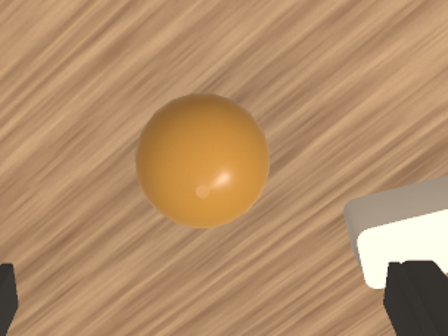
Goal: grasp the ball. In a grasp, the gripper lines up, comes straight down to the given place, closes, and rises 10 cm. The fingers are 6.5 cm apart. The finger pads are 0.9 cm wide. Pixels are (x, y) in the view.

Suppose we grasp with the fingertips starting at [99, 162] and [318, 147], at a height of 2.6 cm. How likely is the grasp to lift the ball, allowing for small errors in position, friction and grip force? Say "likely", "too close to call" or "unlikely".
too close to call
